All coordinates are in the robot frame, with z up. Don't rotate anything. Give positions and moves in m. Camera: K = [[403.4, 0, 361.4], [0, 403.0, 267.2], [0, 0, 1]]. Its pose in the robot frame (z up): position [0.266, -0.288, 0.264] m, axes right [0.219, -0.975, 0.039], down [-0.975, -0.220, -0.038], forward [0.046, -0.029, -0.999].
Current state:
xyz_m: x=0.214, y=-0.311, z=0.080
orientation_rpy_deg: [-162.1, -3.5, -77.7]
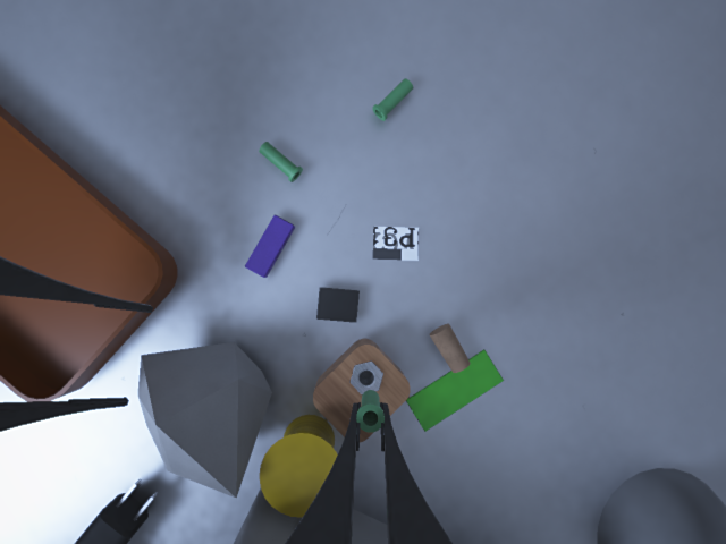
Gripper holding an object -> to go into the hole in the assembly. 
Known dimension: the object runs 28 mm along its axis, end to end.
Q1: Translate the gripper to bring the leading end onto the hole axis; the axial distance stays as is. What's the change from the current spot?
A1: x=0.001, y=0.000, z=0.000

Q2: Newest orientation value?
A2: [-162.1, -3.5, -77.7]

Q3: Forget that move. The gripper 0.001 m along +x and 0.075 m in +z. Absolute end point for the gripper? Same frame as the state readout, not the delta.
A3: x=0.215, y=-0.311, z=0.155
